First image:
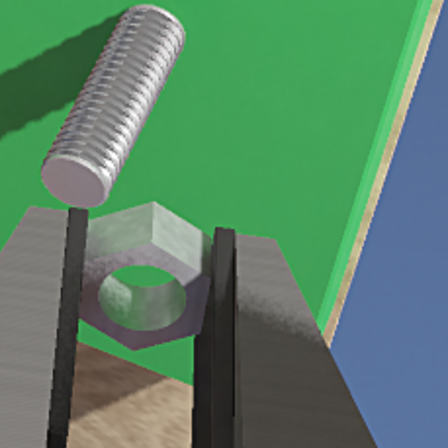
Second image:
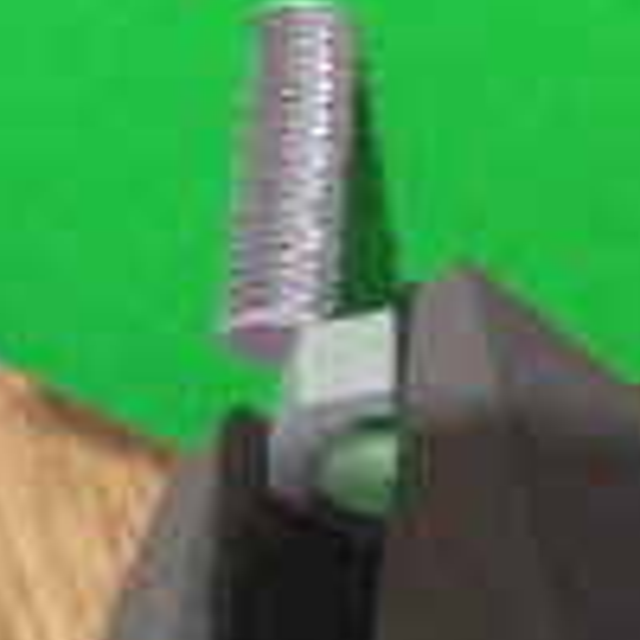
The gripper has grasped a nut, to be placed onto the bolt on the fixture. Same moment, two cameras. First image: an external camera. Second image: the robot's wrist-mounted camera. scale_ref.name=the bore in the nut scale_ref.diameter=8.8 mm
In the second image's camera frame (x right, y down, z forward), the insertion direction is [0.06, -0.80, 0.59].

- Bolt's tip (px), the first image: [73, 183]
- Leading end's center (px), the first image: [144, 254]
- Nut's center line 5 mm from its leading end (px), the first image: [143, 286]
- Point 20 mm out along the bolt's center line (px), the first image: [1, 321]
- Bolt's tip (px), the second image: [273, 345]
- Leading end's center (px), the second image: [384, 383]
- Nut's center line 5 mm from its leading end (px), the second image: [385, 443]
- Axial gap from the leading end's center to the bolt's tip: 5.2 mm
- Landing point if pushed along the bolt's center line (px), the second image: [389, 308]
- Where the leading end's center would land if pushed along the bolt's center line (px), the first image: [161, 219]

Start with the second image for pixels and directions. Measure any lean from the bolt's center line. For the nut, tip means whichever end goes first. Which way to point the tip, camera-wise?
Toward the camera.

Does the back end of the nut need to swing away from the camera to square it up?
Yes

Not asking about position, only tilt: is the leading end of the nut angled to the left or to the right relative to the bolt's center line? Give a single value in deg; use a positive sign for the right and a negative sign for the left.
-3

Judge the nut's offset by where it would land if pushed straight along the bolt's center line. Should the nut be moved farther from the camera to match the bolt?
Yes

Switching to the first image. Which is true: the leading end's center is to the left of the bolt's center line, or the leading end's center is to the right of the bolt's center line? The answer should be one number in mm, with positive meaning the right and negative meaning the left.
10.0

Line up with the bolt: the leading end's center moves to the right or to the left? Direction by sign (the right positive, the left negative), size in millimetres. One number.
-10.0

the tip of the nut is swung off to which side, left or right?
left

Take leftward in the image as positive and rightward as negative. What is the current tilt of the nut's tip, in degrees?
14°

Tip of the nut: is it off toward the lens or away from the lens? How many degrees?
Away from the lens, 14°
